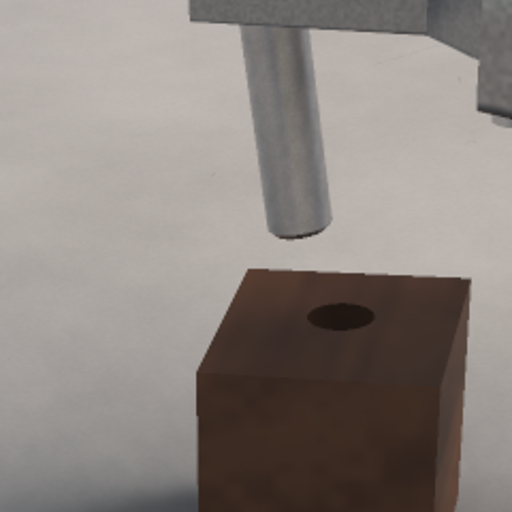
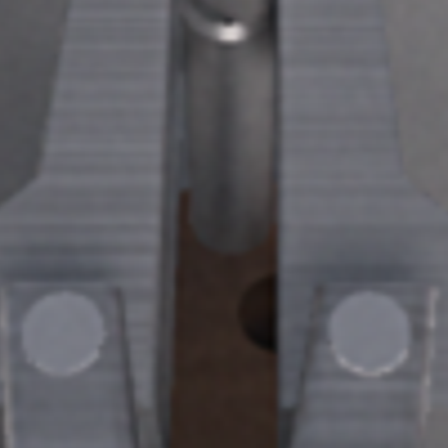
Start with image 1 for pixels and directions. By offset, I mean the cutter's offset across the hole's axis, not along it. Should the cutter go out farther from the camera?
Yes

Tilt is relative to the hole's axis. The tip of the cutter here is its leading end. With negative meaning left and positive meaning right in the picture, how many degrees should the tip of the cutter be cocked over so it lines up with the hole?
-8°

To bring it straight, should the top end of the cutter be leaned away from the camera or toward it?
Lean it 3 degrees toward the camera.

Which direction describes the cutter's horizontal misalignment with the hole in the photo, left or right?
Left

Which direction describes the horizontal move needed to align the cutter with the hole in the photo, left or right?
Right

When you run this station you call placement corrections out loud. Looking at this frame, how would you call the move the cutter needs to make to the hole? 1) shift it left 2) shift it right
2
